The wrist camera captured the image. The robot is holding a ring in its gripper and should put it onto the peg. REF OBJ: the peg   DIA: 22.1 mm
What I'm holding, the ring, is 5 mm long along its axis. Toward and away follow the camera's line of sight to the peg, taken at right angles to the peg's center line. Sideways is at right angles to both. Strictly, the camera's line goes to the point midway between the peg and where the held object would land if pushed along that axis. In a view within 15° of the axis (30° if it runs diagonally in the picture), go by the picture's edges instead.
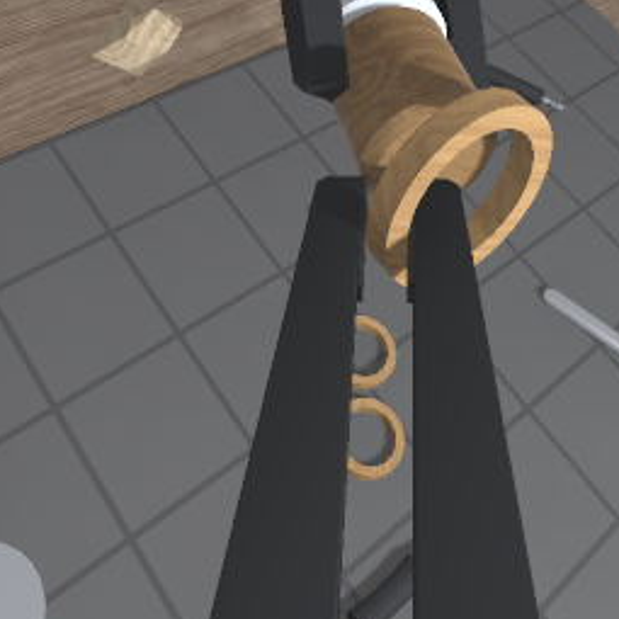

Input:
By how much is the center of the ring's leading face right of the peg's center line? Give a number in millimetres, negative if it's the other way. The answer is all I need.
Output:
+1
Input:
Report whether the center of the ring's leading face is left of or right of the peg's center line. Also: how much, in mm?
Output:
Right, 1 mm
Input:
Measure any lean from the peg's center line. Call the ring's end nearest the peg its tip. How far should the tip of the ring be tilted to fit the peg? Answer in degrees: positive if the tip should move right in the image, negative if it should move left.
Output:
+18°
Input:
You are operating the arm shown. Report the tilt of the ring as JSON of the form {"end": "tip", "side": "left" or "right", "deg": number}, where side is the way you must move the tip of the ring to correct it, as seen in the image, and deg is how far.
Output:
{"end": "tip", "side": "right", "deg": 18}
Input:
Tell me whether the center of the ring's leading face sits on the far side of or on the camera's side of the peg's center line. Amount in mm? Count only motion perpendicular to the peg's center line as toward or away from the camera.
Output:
Camera's side, 2 mm
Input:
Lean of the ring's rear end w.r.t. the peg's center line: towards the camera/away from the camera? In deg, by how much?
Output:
Away, 7°
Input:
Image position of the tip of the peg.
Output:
(434, 162)
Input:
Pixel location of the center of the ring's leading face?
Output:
(450, 178)
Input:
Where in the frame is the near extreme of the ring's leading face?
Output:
(426, 118)
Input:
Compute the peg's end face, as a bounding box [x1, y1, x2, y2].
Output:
[377, 116, 490, 206]
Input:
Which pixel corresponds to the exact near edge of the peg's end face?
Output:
(415, 125)
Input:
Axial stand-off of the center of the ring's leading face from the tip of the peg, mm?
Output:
6 mm
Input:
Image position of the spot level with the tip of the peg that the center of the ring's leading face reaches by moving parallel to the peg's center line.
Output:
(436, 149)
